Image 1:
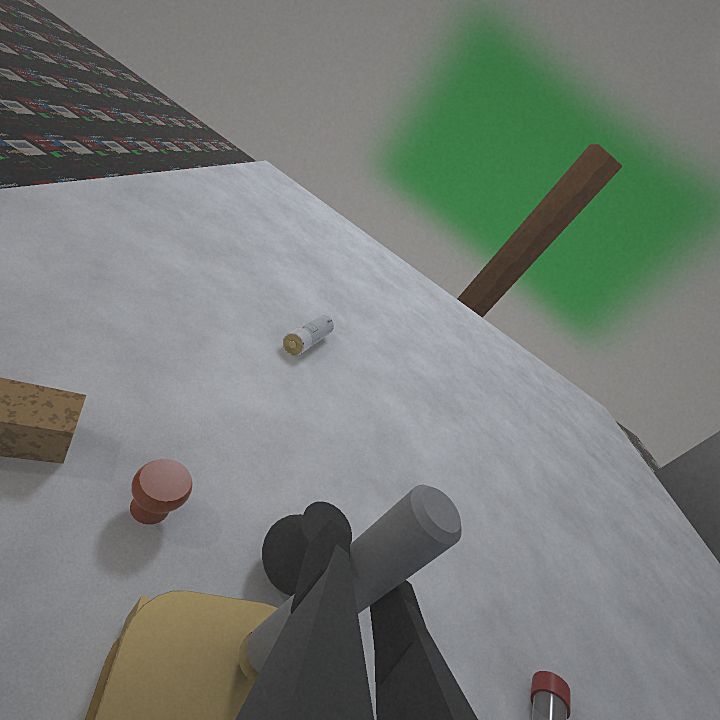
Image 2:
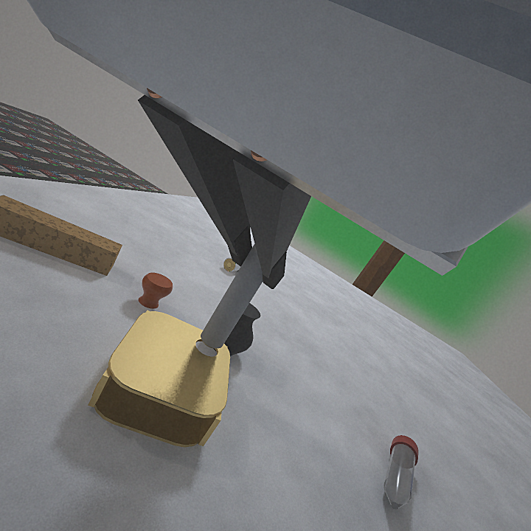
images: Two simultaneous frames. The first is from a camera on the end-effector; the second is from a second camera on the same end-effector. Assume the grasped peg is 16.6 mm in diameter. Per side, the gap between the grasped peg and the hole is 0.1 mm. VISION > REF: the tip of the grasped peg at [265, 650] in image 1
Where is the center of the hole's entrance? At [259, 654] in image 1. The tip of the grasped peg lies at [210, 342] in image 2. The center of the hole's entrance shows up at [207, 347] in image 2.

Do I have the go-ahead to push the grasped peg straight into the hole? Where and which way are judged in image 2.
Yes. It's lined up and straight, so slide it straight in.
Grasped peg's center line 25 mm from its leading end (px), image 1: [298, 624]
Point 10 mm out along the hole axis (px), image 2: [213, 336]
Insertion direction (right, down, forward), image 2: [-0.51, 0.82, 0.26]
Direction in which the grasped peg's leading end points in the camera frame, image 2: [-0.51, 0.82, 0.26]
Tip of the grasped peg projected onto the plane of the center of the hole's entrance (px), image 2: [207, 347]
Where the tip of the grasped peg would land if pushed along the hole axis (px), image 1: [260, 654]
